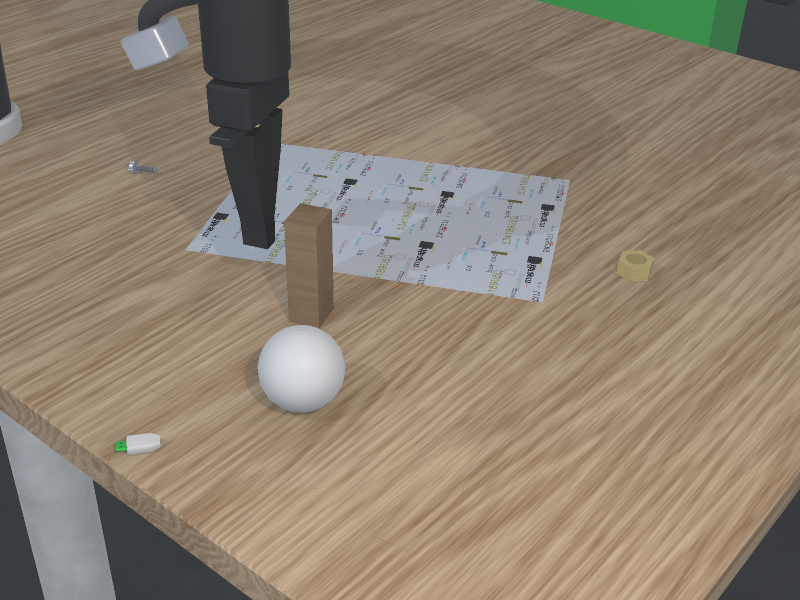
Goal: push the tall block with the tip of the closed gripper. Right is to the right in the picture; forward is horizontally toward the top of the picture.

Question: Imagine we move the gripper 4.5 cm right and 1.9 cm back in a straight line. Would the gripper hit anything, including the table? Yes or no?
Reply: Yes
